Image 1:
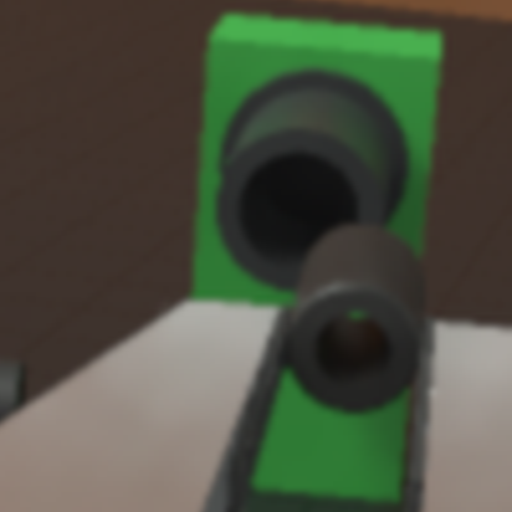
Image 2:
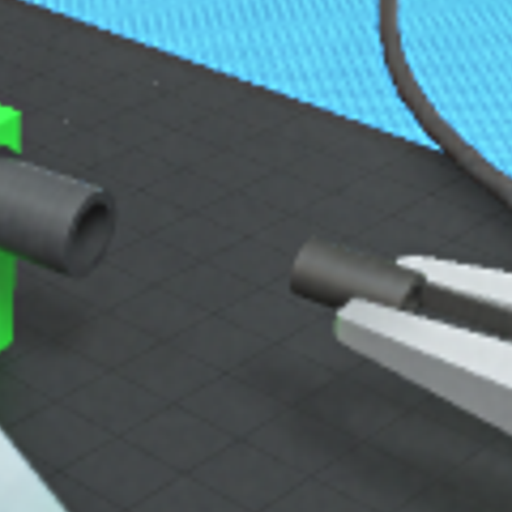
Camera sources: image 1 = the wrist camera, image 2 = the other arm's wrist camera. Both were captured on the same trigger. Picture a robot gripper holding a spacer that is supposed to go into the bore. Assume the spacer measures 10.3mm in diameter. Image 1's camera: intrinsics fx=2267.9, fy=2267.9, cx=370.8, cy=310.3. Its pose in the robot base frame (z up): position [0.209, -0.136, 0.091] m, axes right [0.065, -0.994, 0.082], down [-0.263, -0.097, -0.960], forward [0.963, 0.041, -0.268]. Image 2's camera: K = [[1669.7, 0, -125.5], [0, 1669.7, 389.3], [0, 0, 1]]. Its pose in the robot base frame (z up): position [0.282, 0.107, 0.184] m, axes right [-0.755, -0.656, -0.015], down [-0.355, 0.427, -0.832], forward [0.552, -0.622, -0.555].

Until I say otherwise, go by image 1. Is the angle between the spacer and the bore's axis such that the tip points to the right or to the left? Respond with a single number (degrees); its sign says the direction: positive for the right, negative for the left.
0
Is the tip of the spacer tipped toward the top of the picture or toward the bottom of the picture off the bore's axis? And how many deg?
0°
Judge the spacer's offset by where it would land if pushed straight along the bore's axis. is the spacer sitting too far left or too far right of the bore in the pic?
too far right
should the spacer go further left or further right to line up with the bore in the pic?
further left
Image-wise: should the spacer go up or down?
Down
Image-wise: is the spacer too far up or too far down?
Too far up
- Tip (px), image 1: (363, 284)
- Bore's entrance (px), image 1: (298, 211)
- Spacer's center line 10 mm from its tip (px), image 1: (358, 316)
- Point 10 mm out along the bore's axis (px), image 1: (291, 234)
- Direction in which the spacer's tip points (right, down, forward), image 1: [0.04, -0.27, 0.96]
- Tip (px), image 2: (305, 266)
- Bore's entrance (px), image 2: (90, 234)
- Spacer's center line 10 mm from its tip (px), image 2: (359, 284)
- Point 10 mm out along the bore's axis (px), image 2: (137, 251)
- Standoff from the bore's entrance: 3.82 cm
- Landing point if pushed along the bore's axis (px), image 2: (116, 202)
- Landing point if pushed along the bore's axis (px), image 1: (380, 187)
